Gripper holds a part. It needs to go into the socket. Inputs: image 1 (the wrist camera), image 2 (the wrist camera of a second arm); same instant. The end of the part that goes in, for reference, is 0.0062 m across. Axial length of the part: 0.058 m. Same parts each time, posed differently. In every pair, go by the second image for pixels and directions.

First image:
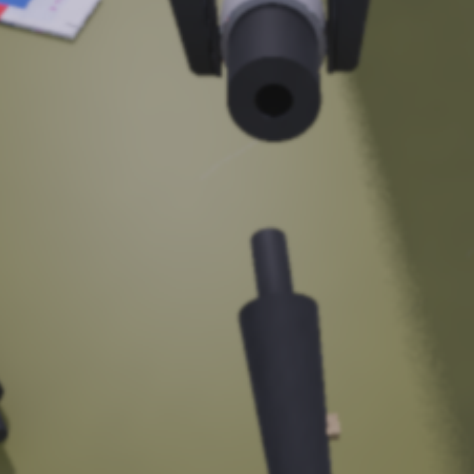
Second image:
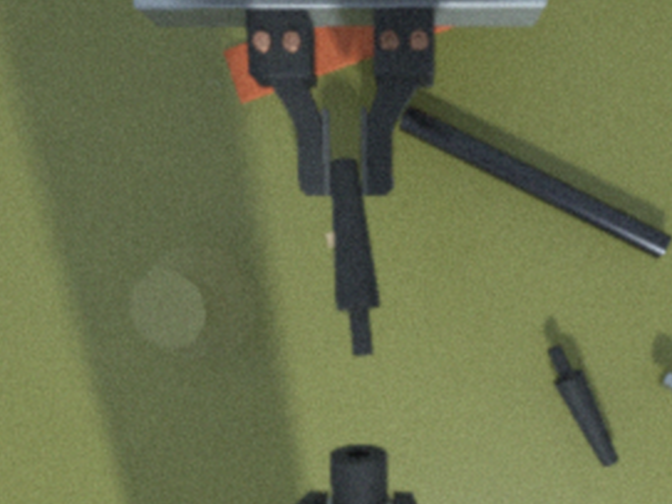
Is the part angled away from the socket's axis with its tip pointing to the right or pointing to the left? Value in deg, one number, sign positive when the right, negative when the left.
5
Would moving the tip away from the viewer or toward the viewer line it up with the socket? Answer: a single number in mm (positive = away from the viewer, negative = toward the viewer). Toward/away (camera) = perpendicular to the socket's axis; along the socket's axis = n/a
-4
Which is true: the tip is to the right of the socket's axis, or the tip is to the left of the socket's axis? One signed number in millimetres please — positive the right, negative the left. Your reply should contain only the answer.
2
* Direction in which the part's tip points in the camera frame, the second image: [0.10, 0.99, -0.01]
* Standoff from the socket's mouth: 29 mm

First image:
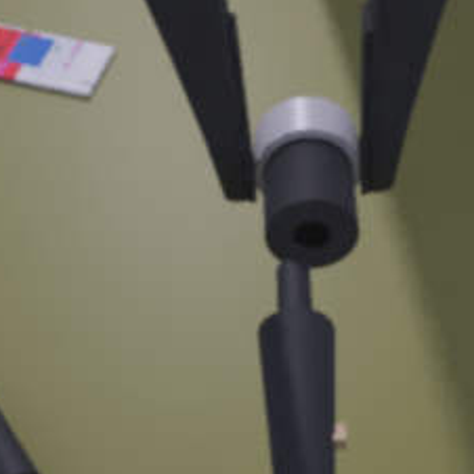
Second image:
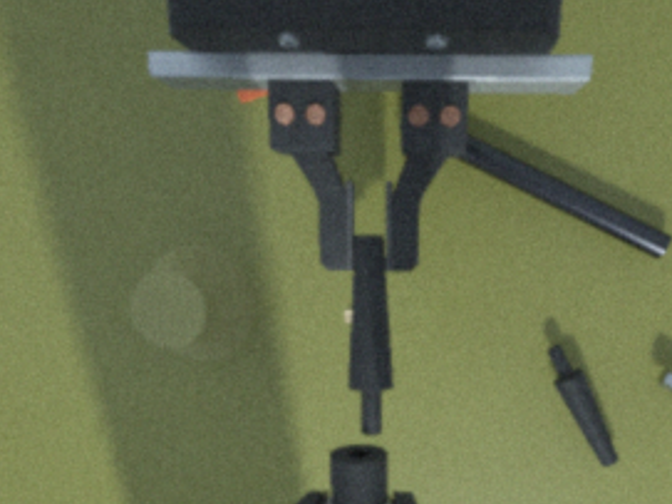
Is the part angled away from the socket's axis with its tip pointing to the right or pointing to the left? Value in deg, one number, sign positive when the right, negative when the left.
0
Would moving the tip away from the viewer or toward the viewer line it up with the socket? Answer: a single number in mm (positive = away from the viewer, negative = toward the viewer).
-1
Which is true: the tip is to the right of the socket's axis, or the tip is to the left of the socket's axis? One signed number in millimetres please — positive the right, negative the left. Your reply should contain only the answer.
4
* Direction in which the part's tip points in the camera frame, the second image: [0.00, 0.98, 0.21]
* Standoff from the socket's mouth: 6 mm

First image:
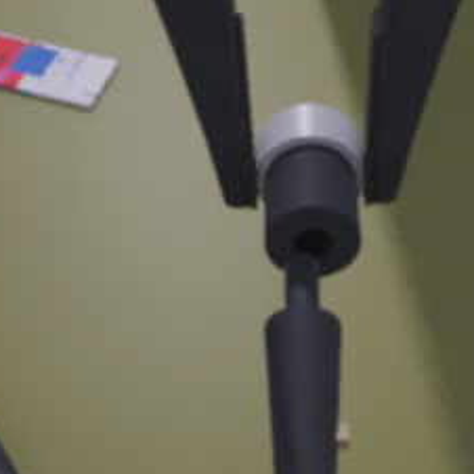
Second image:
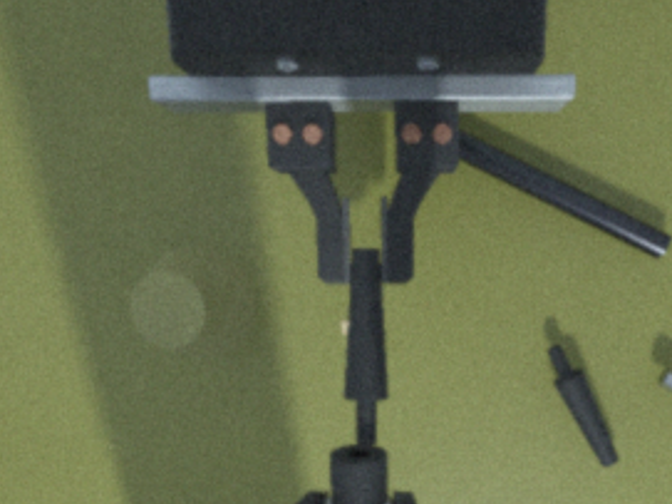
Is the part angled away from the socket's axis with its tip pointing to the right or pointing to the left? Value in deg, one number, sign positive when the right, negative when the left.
-1
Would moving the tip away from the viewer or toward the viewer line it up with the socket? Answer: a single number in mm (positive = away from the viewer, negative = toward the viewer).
-2
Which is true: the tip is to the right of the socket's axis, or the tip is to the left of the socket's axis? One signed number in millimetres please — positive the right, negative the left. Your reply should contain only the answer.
2
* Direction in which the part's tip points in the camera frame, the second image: [-0.01, 0.99, 0.16]
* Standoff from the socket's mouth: 2 mm

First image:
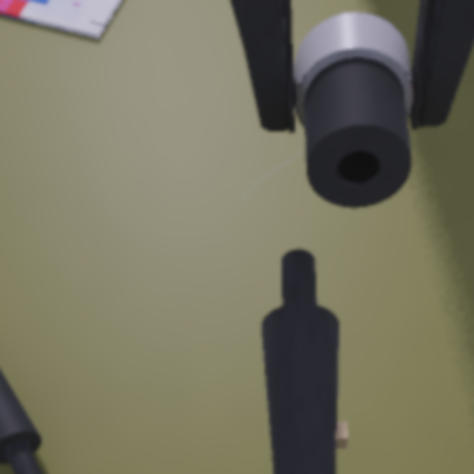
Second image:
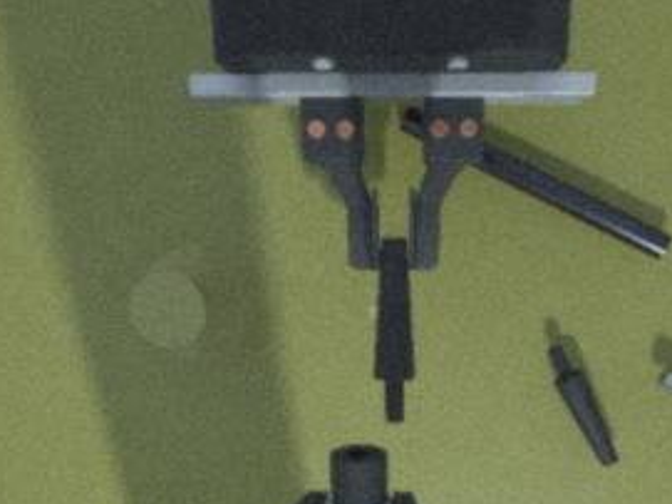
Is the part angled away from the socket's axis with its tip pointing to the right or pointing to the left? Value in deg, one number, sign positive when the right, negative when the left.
0
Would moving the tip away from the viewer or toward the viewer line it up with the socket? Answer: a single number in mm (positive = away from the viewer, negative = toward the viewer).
-14
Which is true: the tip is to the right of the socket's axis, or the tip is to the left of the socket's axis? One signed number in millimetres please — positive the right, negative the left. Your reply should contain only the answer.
11
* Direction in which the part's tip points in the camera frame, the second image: [0.00, 0.98, 0.18]
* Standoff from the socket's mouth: 6 mm

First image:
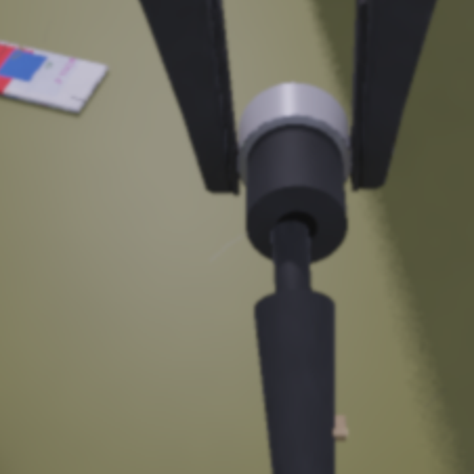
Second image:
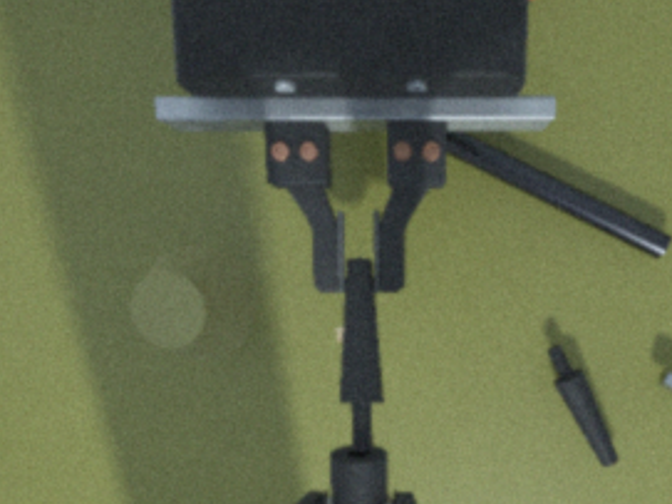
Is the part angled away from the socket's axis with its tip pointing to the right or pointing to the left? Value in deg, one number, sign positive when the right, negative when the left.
0
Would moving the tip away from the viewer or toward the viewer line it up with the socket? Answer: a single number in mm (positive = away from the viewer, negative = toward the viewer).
0
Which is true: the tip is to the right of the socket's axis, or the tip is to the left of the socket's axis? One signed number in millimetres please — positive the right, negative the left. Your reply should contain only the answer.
1
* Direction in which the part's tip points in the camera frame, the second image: [0.02, 1.00, -0.07]
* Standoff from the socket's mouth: 1 mm

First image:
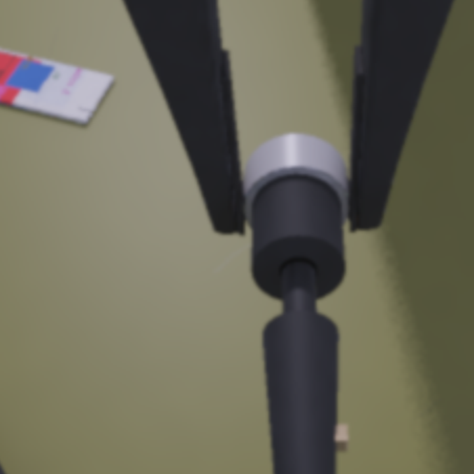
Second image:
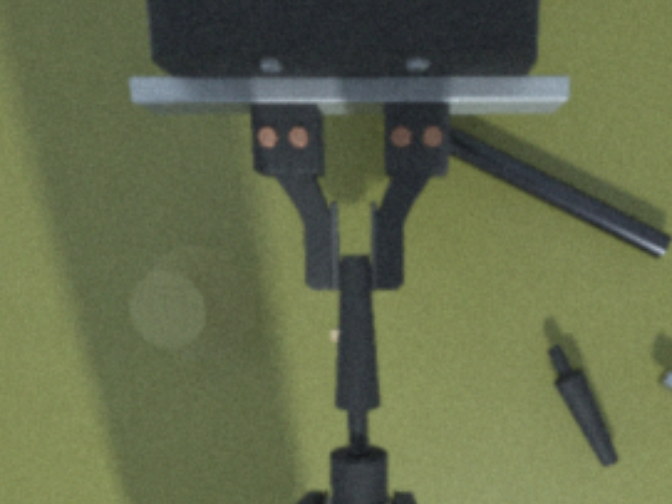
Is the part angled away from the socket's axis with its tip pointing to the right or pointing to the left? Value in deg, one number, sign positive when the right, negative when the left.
0
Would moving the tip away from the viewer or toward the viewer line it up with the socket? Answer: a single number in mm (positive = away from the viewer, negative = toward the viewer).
0
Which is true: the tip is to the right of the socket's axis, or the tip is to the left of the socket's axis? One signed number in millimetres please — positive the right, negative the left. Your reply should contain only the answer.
0
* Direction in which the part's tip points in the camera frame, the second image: [0.00, 0.98, 0.21]
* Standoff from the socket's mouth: 1 mm
